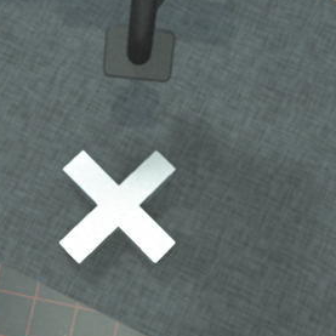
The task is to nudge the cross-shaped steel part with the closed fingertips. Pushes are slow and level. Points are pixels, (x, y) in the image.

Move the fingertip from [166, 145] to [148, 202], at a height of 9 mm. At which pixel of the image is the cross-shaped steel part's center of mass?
[118, 208]

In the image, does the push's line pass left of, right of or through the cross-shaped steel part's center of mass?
Right of it

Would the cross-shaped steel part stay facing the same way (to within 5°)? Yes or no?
No
